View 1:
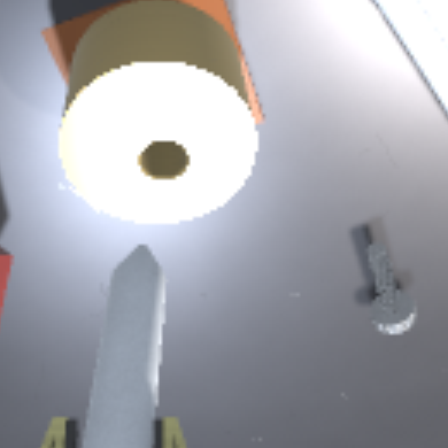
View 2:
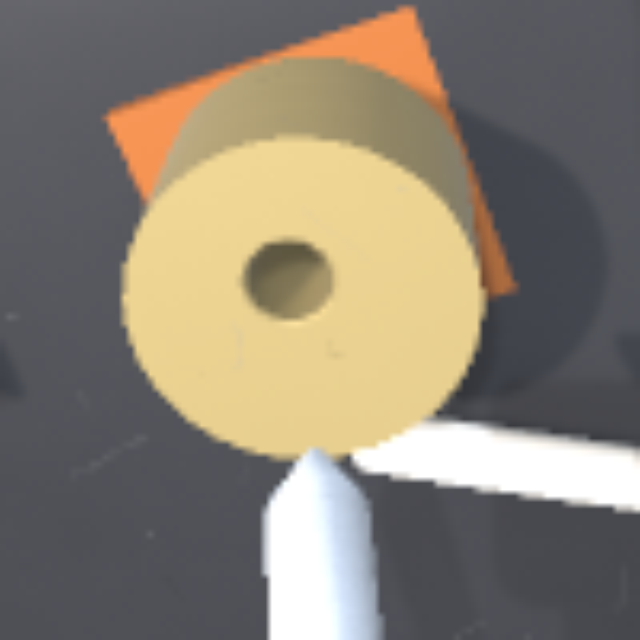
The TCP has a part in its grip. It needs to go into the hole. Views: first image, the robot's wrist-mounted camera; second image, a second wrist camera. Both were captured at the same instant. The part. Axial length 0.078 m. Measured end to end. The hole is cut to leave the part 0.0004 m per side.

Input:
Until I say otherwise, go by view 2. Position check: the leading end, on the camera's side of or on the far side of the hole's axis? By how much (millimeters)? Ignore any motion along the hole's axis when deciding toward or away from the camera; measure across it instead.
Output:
Far side, 3 mm
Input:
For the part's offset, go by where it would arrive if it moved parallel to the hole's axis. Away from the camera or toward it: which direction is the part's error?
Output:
Away from the camera.
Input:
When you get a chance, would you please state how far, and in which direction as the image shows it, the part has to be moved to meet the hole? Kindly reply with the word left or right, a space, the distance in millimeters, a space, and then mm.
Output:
left 6 mm
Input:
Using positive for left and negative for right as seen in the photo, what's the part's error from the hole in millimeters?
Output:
-6 mm
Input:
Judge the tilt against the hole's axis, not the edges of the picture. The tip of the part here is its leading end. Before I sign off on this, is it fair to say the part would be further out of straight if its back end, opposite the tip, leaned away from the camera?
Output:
Yes
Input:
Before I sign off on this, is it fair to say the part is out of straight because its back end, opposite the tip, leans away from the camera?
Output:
Yes
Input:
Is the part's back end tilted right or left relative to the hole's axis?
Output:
Right
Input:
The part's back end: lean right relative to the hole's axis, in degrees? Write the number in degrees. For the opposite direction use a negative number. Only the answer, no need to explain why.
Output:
5
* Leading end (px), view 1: [142, 249]
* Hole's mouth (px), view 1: [163, 160]
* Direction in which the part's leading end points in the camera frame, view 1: [0.07, -0.58, 0.81]
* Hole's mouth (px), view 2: [289, 282]
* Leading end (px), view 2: [315, 458]
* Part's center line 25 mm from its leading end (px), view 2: [322, 596]
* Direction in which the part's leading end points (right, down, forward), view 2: [-0.08, -0.58, 0.81]
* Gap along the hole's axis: 41 mm
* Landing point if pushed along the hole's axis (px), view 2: [329, 307]
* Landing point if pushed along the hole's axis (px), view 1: [142, 148]
